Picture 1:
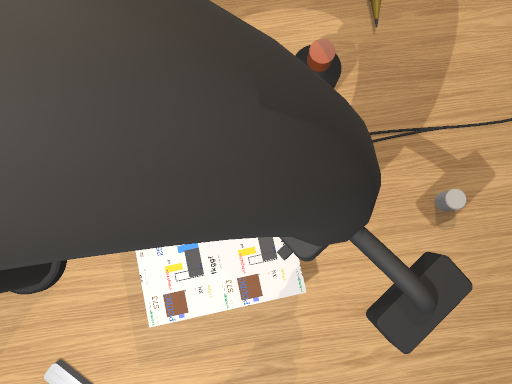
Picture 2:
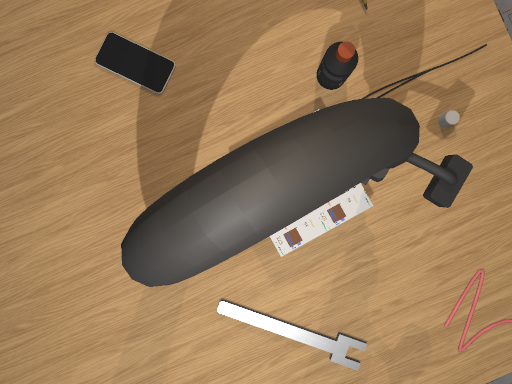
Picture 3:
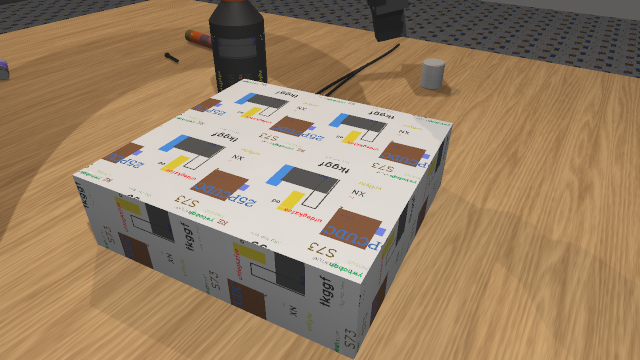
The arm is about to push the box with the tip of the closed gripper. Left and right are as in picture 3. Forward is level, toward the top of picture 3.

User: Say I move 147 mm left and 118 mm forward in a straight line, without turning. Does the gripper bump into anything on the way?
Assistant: Yes
